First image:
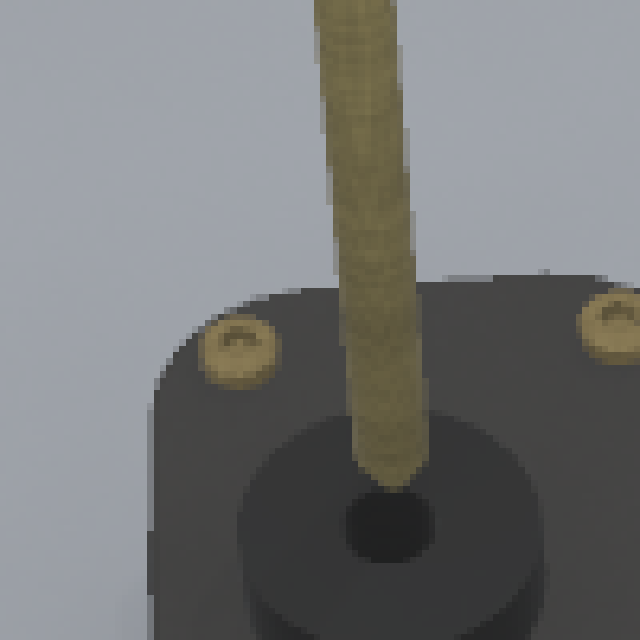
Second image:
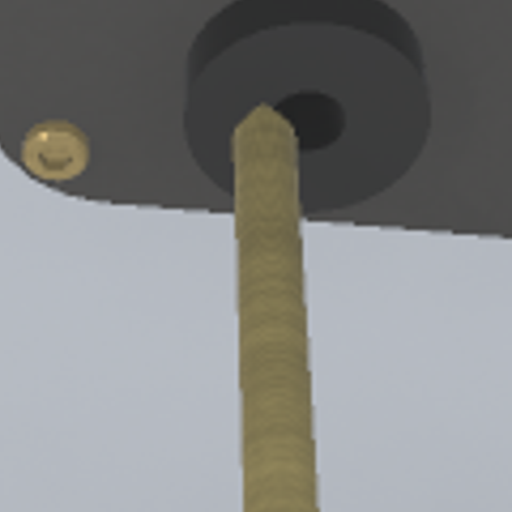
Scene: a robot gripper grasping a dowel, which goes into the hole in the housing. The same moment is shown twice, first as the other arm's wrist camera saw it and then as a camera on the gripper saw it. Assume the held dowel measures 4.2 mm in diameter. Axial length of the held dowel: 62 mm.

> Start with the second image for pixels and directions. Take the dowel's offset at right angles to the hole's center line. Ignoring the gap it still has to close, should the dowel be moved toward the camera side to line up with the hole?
No
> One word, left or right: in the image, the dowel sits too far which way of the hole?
left
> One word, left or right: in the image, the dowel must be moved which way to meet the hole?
right
